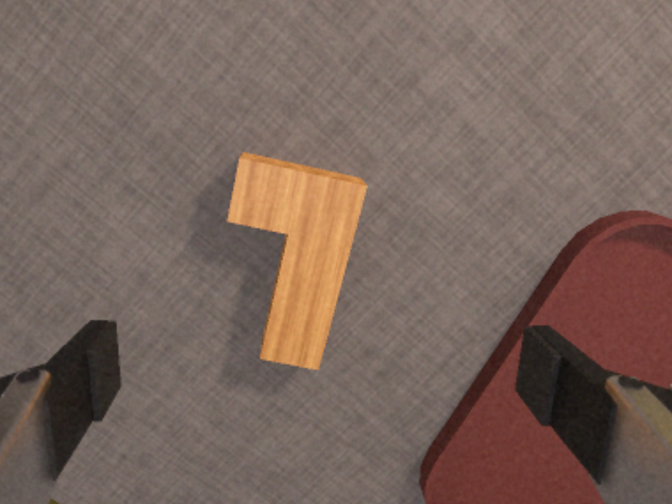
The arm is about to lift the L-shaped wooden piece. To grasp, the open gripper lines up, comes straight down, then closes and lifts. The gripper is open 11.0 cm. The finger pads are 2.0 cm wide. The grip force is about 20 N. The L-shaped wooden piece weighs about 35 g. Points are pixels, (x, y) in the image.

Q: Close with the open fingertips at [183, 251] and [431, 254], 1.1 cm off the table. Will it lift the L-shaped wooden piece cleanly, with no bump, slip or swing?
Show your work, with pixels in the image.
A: Way in: clear.
The fingers overlap it by 0.8 cm from their tips.
Width at the pads: 3.0 cm
Once gripped, the pads press on it about 5° from head-on.
Weight: about 35 g
Center of mass: [300, 251], 0.6 cm horizontally from the middle of where it's gripped
The pads can hold that.
Answer: Yes
